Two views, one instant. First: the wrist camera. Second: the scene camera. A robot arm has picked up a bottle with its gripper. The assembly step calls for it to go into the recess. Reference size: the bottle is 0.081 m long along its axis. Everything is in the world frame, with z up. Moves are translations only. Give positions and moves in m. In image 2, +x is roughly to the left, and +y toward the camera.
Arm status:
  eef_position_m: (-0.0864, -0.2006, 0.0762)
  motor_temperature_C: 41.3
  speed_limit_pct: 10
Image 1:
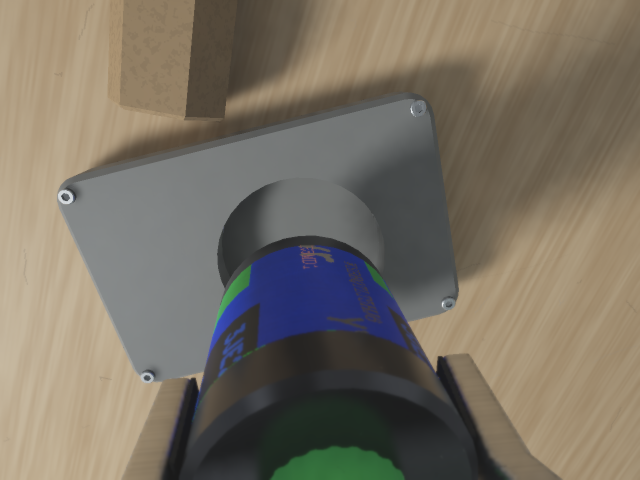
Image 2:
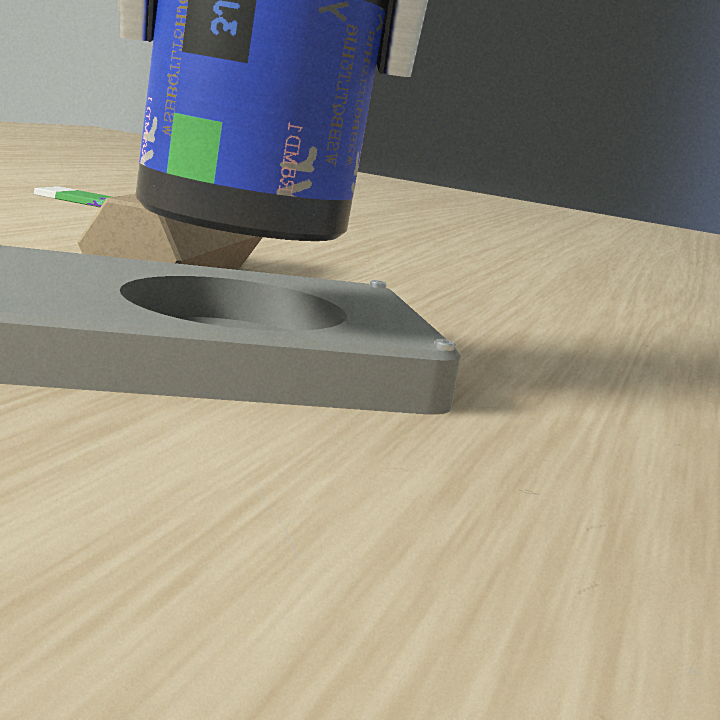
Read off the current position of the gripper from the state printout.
(-0.0864, -0.2006, 0.0762)
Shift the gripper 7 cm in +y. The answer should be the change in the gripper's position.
(0.0000, 0.0700, 0.0000)
